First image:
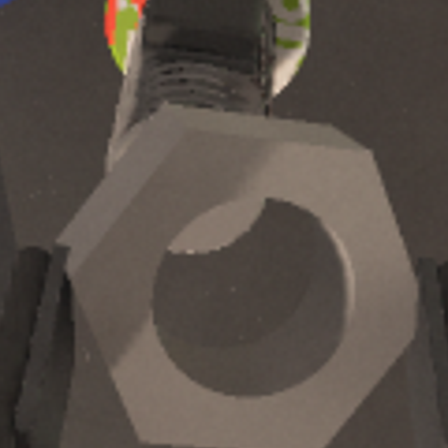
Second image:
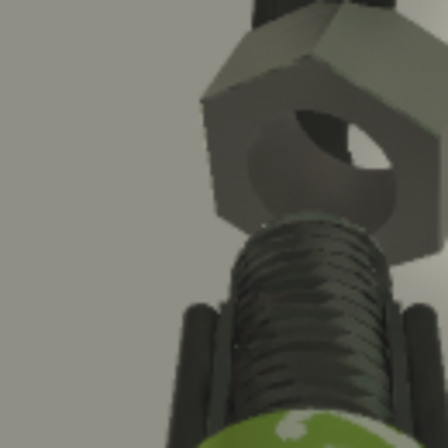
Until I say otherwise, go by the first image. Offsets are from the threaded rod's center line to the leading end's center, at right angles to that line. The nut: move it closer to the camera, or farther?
Farther

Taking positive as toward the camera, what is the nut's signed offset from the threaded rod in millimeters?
+0.9 mm

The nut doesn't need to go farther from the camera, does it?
Yes, it does.

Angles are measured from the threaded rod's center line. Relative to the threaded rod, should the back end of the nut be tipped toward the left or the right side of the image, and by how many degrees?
Toward the left side, 11 degrees

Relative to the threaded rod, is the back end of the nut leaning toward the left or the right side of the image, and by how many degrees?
Toward the right side, 11 degrees

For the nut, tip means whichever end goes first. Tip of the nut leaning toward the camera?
No

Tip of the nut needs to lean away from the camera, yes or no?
No

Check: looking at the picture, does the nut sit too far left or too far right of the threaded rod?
Too far right
